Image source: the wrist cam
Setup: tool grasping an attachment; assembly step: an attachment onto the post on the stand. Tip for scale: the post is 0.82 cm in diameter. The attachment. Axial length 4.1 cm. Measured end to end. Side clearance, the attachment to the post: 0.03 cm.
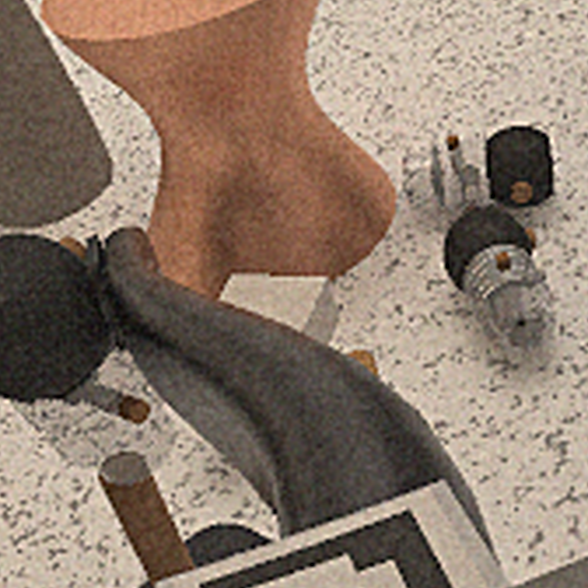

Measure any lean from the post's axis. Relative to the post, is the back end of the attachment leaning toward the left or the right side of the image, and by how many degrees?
Toward the left side, 12 degrees

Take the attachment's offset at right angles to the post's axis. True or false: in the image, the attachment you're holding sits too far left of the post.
False

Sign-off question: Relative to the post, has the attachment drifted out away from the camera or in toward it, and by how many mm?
In toward the camera, 3.1 mm
